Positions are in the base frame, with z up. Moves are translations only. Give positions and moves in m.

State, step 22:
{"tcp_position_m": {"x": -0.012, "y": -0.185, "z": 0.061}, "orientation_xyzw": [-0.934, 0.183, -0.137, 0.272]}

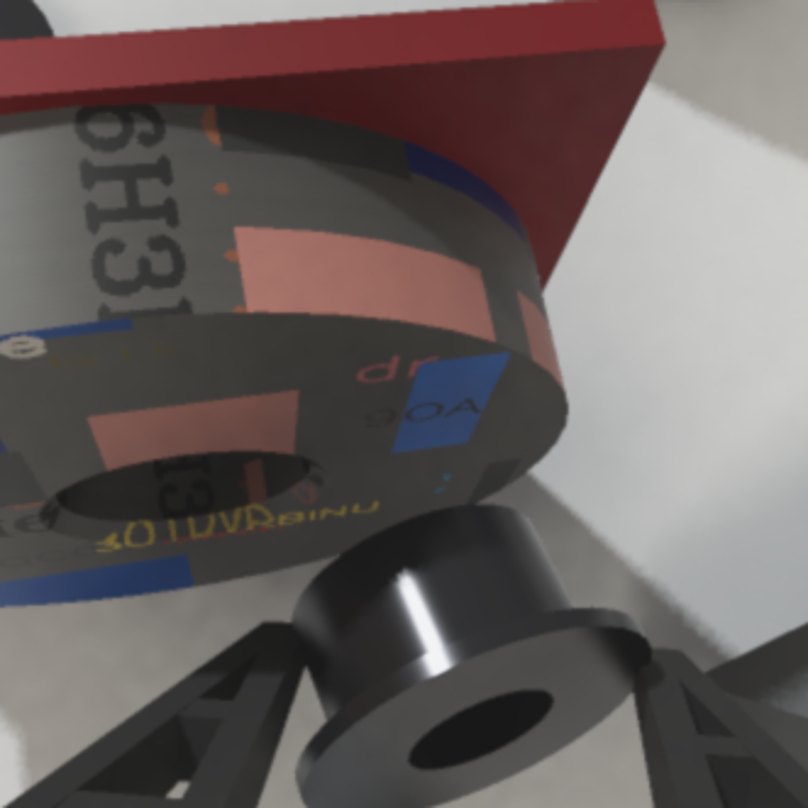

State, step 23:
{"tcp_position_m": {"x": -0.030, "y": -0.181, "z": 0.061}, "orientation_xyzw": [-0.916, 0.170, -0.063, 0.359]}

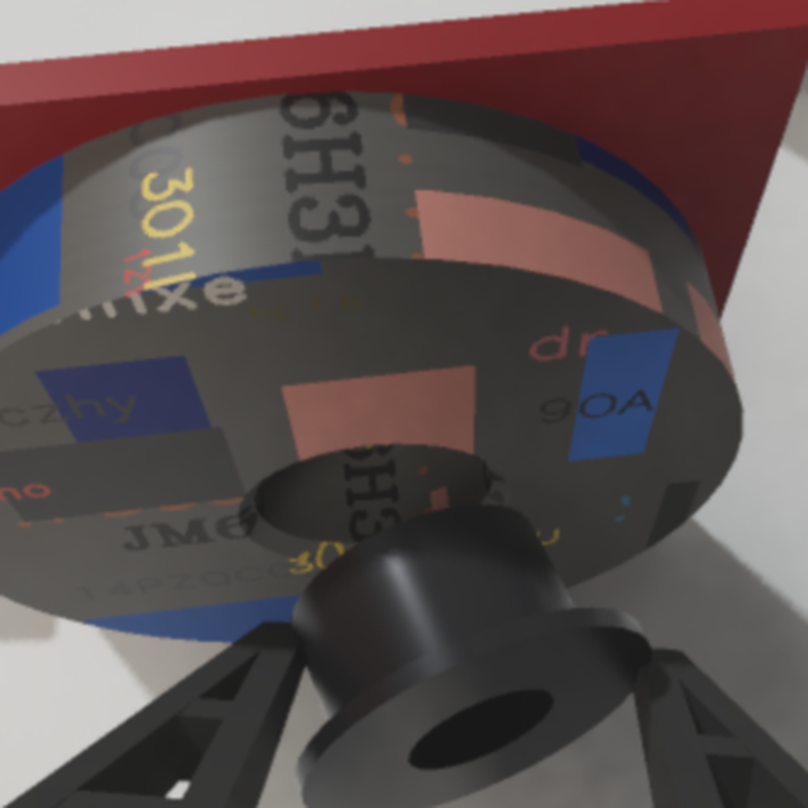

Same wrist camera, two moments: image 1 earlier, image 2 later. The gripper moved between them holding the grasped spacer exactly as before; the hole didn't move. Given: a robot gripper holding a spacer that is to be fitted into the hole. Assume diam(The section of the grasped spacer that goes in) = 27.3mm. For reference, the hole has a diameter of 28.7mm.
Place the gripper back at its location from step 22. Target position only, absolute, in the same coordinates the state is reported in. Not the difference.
{"x": -0.012, "y": -0.185, "z": 0.061}
